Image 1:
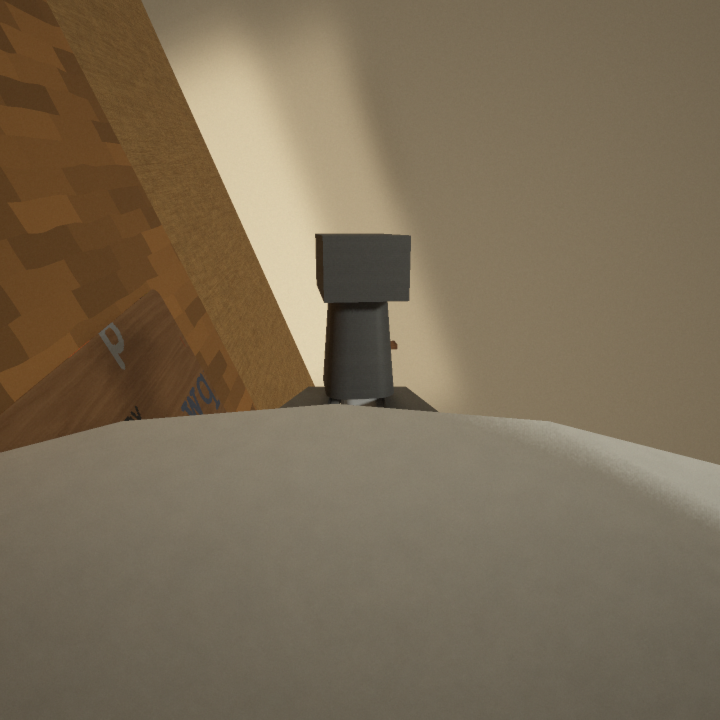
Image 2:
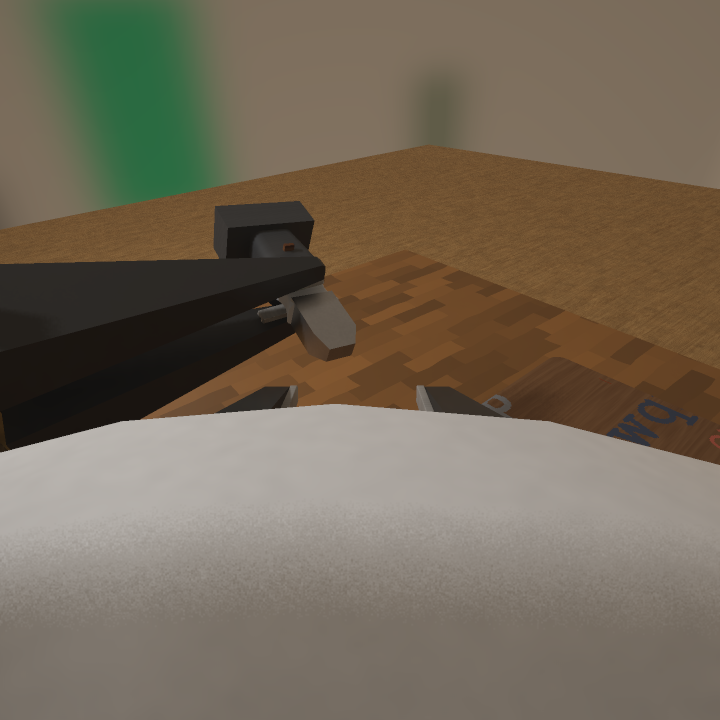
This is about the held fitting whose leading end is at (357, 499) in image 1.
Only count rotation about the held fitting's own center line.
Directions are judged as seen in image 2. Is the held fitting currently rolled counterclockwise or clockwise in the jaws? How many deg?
7.7 degrees clockwise
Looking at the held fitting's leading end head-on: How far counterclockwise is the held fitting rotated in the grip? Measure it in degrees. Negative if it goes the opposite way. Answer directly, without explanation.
-7.7
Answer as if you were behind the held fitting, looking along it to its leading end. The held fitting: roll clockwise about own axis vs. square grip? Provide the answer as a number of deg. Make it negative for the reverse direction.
-7.7
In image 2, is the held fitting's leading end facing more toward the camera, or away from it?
Toward
